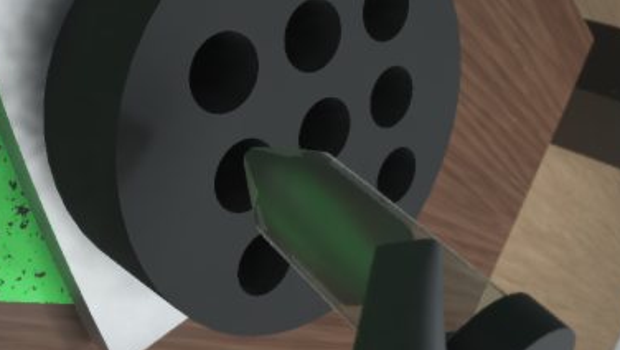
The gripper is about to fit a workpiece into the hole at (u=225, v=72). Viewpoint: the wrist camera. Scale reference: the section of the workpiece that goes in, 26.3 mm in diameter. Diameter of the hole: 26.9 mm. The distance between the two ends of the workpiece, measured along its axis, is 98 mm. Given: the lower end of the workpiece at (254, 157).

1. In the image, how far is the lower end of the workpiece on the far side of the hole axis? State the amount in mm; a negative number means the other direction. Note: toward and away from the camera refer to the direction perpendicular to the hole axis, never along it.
-4.8
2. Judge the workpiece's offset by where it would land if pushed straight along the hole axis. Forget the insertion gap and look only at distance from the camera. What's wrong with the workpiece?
Too close to the camera.
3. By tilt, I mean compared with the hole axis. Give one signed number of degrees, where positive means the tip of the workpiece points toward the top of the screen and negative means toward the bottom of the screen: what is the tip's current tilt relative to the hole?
12
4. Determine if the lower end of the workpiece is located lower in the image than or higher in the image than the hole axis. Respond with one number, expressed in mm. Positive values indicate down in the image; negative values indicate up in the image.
20.9
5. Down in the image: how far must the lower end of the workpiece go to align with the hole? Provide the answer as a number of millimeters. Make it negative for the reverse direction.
-20.9
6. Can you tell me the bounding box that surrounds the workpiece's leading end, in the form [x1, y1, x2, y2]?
[243, 146, 264, 168]
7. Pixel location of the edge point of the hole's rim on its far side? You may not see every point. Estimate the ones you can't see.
(255, 84)
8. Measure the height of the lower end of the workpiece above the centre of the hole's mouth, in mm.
31.7 mm
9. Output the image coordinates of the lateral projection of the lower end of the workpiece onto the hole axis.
(291, 90)
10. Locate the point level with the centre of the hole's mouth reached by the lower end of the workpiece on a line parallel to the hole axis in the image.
(191, 132)
